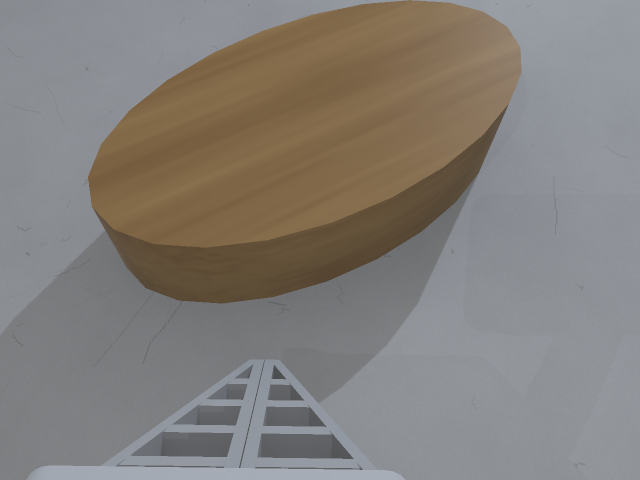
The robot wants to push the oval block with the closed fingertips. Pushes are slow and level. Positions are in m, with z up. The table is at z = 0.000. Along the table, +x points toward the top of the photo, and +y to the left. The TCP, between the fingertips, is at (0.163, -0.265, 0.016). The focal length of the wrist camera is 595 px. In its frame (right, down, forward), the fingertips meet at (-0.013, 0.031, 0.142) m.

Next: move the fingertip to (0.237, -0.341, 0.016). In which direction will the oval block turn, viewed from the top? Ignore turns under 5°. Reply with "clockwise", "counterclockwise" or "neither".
neither
